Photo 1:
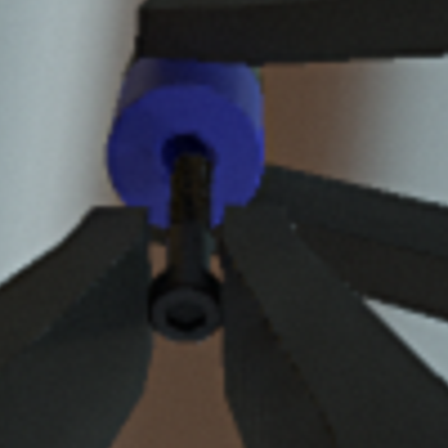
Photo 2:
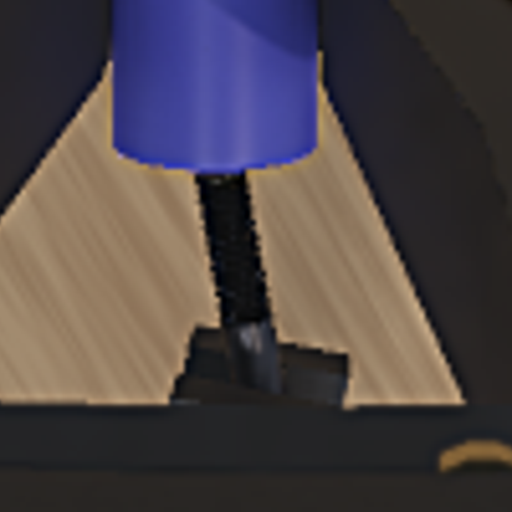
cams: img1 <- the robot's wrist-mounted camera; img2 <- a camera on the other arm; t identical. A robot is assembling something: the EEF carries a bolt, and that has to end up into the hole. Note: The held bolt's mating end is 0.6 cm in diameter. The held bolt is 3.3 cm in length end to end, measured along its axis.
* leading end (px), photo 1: (192, 170)
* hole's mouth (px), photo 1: (183, 159)
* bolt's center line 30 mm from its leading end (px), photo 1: (186, 301)
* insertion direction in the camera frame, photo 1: [-0.01, -0.41, 0.91]
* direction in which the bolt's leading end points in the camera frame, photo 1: [-0.01, -0.56, 0.83]
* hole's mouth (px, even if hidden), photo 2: (214, 146)
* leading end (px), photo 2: (219, 171)
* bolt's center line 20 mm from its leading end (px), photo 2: (251, 345)
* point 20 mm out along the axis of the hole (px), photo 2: (215, 322)
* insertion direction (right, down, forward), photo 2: [0.01, -1.00, -0.09]
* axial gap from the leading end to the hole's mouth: 2 mm
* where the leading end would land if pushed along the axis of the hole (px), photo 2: (219, 149)
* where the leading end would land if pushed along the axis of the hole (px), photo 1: (193, 163)
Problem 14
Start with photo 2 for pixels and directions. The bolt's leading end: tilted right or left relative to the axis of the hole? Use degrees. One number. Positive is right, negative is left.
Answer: -10
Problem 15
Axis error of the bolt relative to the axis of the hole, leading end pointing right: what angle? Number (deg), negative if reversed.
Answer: -10
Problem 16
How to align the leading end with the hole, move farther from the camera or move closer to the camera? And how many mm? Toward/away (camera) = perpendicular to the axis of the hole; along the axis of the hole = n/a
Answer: farther, 1 mm
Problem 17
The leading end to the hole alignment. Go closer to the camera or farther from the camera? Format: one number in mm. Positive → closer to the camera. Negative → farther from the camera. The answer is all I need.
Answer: -1
